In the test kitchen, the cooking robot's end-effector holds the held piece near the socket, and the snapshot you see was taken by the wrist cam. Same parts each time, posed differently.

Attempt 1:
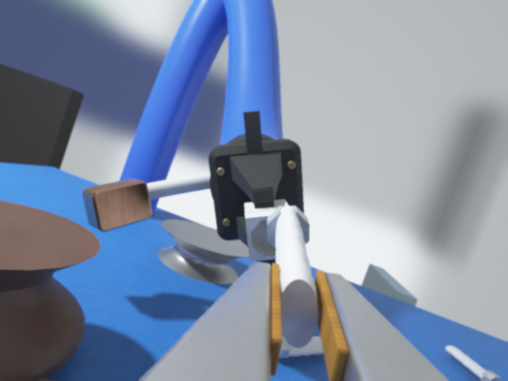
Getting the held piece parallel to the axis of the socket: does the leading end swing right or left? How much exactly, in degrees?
Left, 6°
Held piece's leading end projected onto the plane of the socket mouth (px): (285, 219)
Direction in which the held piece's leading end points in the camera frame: [0.06, -0.24, 0.97]
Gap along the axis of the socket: 6.3 mm

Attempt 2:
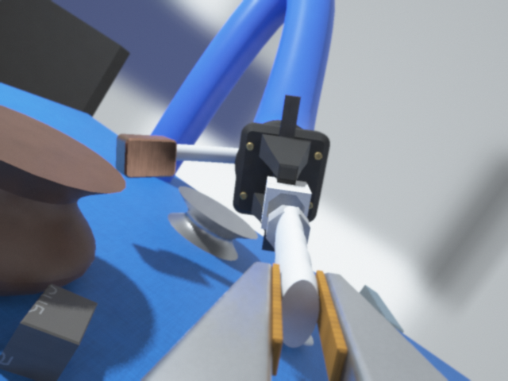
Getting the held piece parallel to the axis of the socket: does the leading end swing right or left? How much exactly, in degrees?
0°
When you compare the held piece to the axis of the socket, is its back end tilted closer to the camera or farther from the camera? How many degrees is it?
0°
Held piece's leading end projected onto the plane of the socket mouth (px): (285, 211)
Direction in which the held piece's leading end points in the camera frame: [0.06, -0.24, 0.97]
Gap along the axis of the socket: 16.2 mm
